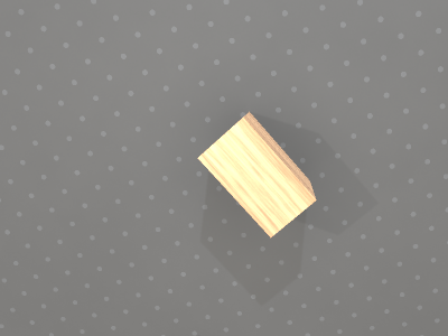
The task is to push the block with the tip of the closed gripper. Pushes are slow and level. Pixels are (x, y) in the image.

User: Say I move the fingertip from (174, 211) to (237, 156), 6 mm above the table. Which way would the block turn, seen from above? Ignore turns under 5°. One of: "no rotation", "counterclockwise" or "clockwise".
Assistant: clockwise
